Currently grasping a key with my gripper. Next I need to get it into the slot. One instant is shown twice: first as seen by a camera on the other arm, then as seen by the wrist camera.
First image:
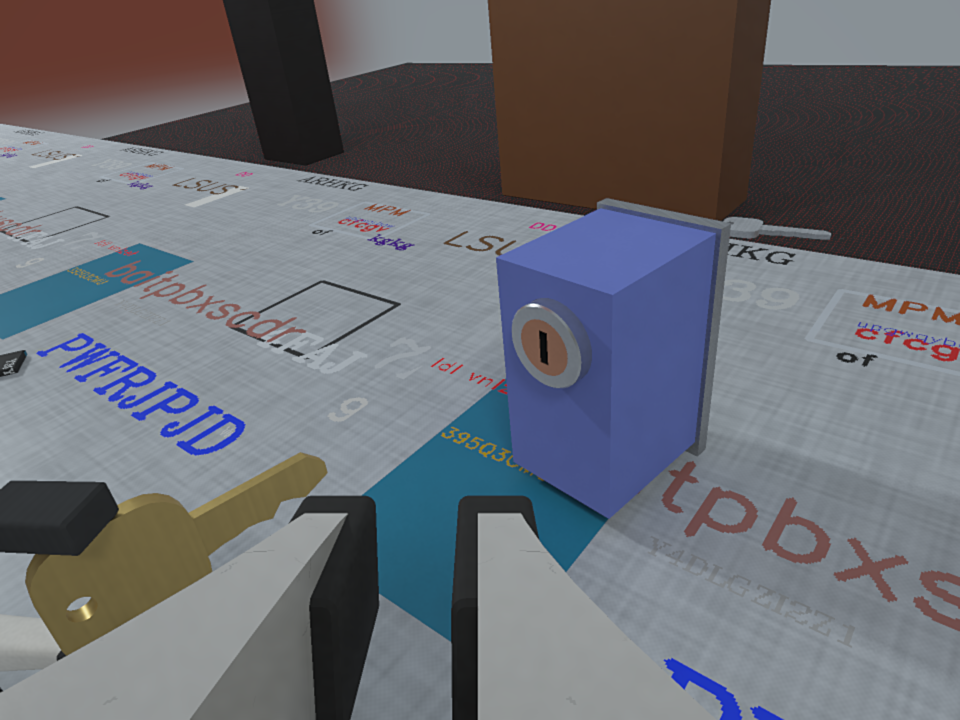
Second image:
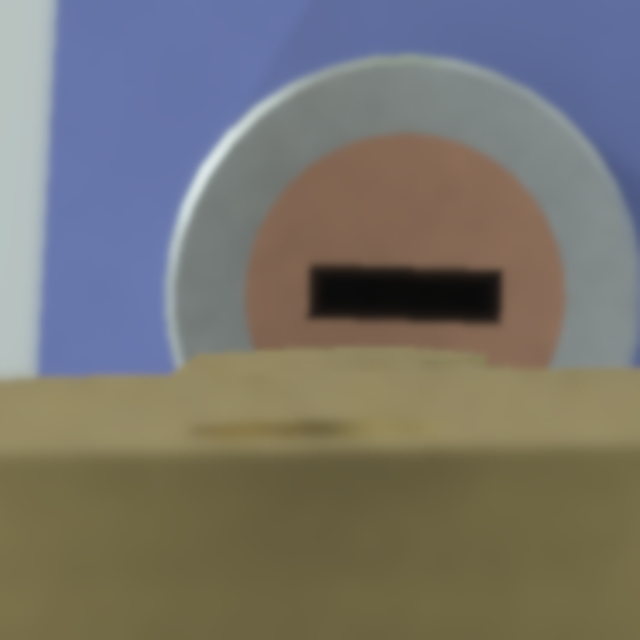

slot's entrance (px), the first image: (543, 347)
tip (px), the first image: (323, 465)
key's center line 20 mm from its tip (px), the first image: (218, 524)
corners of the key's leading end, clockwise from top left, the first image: (318, 457), (324, 461), (327, 472), (321, 468)
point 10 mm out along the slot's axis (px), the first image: (513, 366)
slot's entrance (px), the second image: (405, 294)
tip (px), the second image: (356, 387)
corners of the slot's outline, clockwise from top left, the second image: (309, 262), (503, 269), (501, 325), (306, 319)
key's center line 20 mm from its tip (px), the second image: (341, 437)
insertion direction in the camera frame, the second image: [-0.04, 0.16, 0.99]
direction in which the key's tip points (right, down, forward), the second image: [-0.02, 0.16, 0.99]
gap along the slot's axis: 58 mm
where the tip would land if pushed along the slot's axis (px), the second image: (342, 313)
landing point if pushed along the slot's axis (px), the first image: (540, 336)
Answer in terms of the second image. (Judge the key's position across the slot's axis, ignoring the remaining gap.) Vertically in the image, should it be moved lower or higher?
Higher
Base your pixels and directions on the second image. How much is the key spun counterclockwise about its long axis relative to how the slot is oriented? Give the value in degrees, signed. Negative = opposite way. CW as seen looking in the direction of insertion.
3
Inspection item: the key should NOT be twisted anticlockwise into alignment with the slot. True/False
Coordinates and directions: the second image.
True
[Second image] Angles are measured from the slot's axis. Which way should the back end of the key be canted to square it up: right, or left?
It should be canted right.
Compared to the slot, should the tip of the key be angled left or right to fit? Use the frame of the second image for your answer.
Left.
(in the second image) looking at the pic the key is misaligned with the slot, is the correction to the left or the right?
to the right
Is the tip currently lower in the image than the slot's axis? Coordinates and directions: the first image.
no
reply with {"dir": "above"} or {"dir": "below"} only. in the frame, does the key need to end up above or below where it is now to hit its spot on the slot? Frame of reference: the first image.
{"dir": "below"}
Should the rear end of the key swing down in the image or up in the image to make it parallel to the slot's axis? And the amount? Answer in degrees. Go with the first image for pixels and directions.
1 degree down
